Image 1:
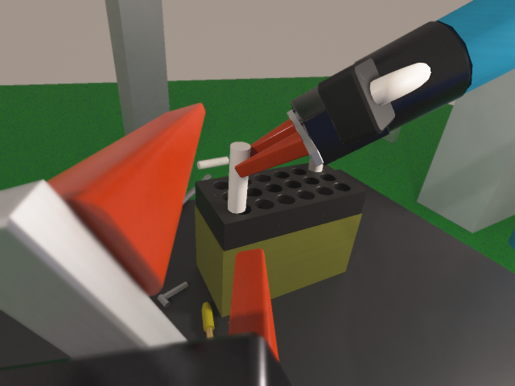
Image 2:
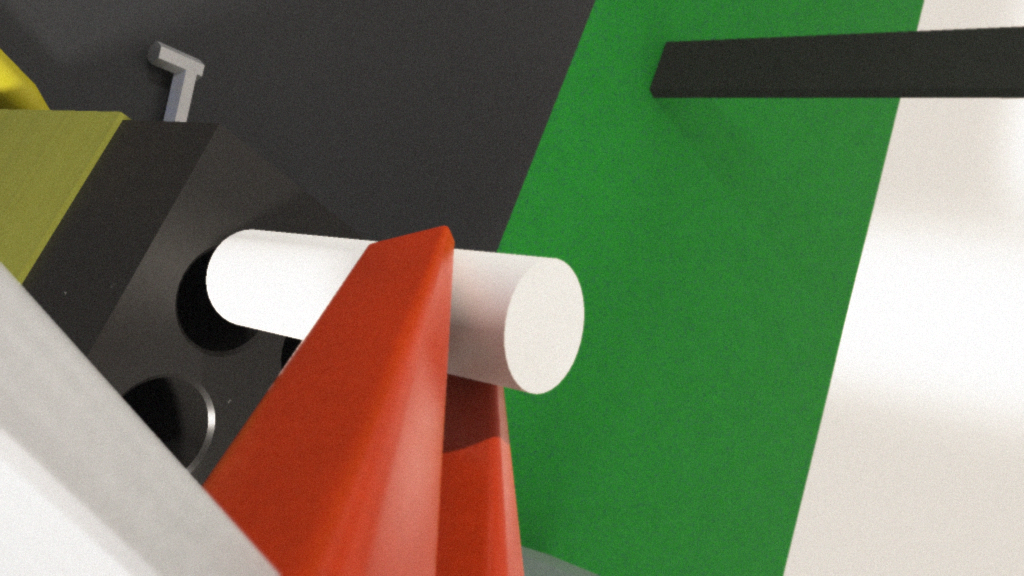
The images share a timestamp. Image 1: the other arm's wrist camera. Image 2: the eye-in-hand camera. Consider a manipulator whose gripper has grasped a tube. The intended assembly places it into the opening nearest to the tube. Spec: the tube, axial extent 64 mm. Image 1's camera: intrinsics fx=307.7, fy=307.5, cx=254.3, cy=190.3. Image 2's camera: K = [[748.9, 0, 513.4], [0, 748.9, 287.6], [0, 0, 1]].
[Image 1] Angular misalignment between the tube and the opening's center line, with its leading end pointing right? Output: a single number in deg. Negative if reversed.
-1.0
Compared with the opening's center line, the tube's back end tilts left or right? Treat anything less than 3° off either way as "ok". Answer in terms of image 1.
ok
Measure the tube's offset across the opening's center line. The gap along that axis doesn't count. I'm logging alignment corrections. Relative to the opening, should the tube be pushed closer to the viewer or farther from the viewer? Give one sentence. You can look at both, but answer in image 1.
It should be pushed farther from the viewer.
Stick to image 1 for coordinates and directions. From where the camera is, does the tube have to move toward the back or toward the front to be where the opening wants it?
back
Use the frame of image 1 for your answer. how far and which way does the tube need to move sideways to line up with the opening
4.8 mm right
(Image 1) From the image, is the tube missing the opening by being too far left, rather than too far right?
Yes
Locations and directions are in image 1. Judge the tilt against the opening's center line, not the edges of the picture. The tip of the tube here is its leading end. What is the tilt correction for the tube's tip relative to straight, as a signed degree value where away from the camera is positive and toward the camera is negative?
-3.7°
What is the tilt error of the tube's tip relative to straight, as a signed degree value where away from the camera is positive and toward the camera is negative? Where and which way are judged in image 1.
+3.7°
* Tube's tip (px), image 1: (236, 208)
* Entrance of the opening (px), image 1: (241, 208)
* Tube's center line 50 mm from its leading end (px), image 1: (239, 161)
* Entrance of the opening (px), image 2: (229, 299)
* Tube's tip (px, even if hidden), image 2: (248, 277)
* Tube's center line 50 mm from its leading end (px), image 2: (460, 311)
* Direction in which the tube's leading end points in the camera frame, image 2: [-0.79, -0.10, 0.61]
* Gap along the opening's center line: 0.7 mm
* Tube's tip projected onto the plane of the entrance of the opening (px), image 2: (246, 276)
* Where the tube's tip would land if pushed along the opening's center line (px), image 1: (236, 209)
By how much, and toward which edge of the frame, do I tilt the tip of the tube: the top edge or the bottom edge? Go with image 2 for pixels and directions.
1.7° toward the top edge
